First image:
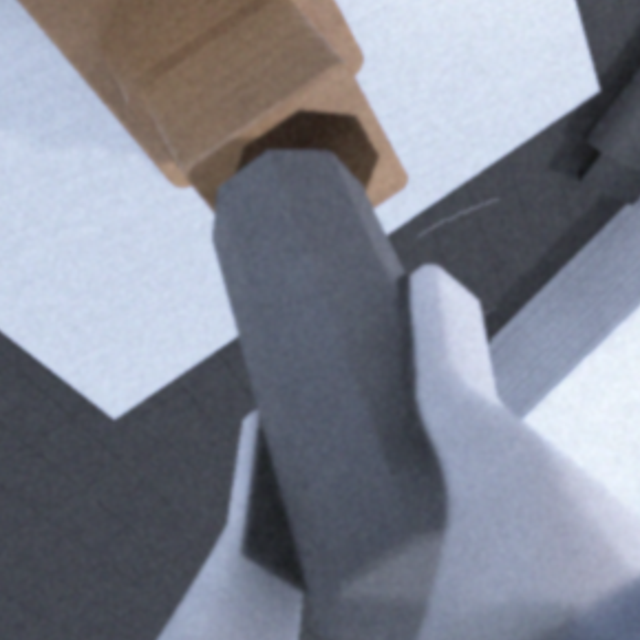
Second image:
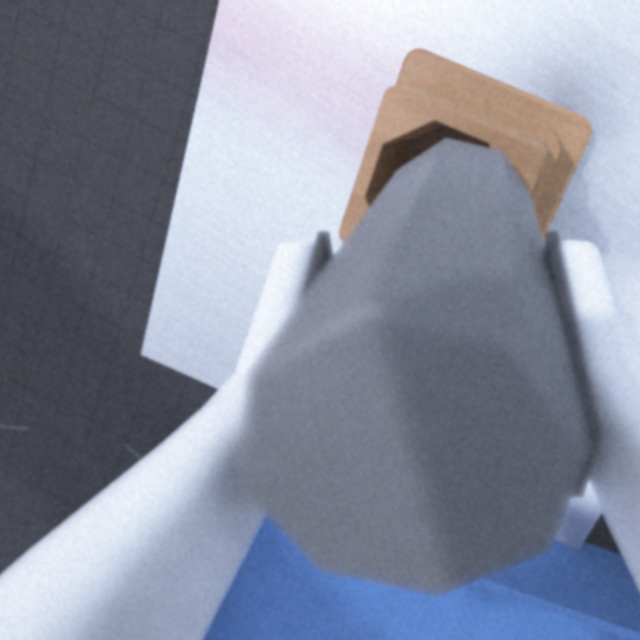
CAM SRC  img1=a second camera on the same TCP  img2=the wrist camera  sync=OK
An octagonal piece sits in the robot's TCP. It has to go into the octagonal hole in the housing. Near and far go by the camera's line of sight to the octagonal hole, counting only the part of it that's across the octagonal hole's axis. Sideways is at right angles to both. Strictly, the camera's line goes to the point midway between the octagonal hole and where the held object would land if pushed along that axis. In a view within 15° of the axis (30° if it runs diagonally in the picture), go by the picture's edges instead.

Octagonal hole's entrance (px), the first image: (305, 178)
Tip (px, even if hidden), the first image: (287, 210)
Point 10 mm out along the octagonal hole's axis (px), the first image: (334, 222)
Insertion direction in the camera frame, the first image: [-0.43, -0.63, 0.65]
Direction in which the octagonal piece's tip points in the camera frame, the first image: [-0.29, -0.66, 0.69]
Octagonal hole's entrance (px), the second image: (436, 197)
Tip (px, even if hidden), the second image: (459, 211)
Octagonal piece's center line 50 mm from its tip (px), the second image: (421, 396)
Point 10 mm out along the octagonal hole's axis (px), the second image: (421, 207)
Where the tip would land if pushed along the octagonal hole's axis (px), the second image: (462, 208)
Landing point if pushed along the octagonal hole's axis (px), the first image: (278, 197)
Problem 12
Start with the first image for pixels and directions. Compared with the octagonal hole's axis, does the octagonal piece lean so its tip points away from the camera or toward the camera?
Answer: Away
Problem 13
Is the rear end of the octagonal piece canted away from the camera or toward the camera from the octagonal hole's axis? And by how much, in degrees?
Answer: Toward, 3°
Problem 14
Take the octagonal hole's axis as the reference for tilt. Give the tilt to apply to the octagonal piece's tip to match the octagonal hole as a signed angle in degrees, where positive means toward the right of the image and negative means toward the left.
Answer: -8°
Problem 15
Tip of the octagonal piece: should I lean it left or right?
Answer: Left.
